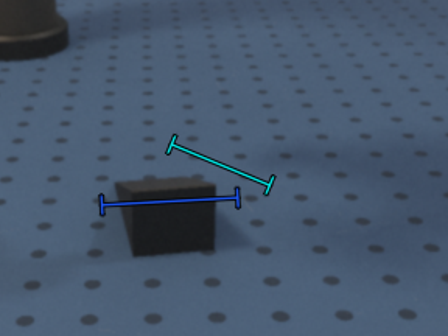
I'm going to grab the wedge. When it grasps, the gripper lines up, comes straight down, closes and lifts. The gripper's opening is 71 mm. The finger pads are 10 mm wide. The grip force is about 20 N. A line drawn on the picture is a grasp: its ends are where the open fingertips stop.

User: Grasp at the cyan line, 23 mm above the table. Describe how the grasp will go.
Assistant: The fingers miss it, and close on air.
